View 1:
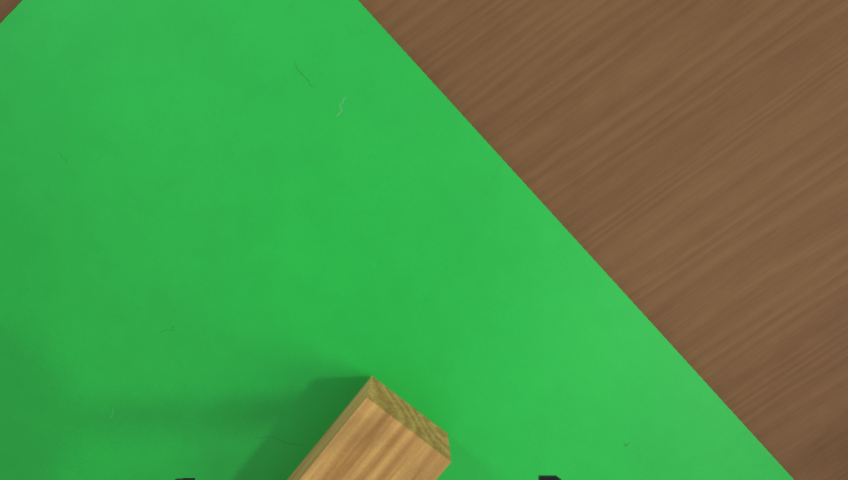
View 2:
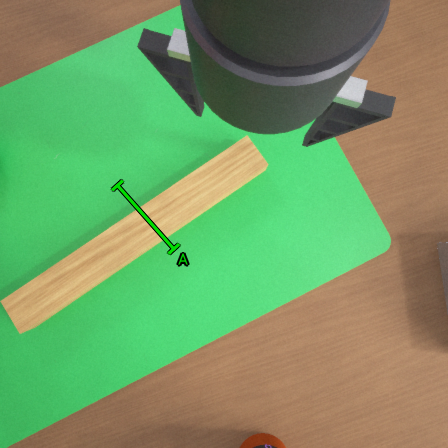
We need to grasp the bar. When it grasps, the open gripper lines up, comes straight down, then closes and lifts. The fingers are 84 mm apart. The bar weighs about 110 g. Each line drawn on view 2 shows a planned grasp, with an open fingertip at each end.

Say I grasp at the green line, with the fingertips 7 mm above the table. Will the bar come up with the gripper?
Yes
